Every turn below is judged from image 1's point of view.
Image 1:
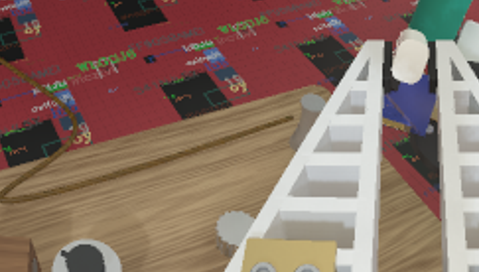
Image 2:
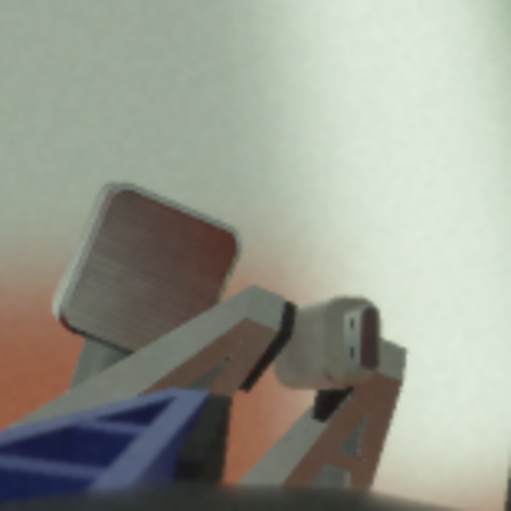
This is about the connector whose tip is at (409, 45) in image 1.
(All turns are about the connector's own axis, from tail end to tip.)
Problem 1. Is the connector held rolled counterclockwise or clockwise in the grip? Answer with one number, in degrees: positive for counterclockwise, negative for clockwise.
-19
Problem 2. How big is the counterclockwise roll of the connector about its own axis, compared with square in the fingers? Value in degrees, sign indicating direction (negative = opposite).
-19
